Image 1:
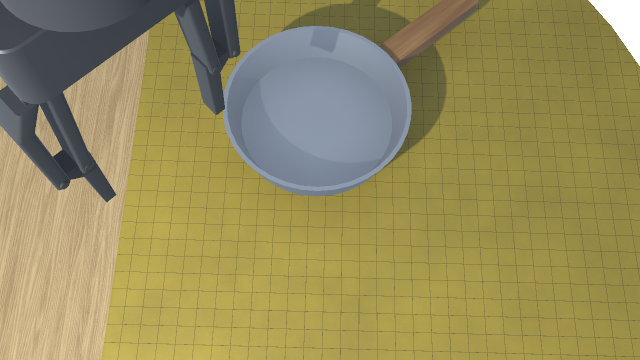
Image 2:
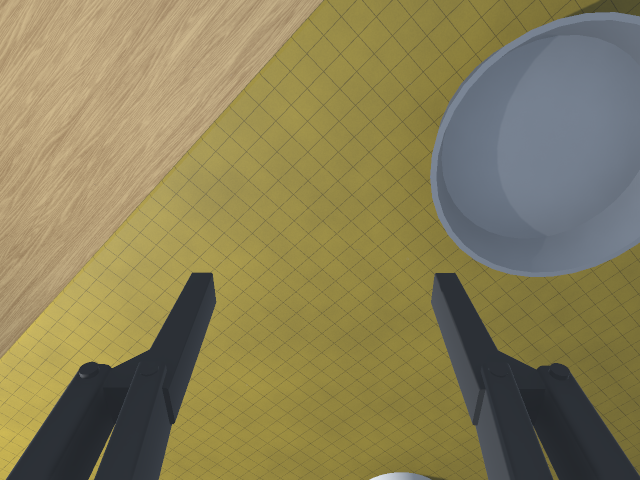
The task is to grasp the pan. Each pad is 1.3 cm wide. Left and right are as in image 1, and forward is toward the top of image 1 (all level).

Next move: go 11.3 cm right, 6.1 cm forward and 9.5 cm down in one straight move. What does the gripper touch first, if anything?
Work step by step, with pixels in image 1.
Path of the gripper's tip: (161, 147) to (342, 132)
Height above the table: 15.1 cm to 5.6 cm
Nothing is in the way.
Answer: Nothing
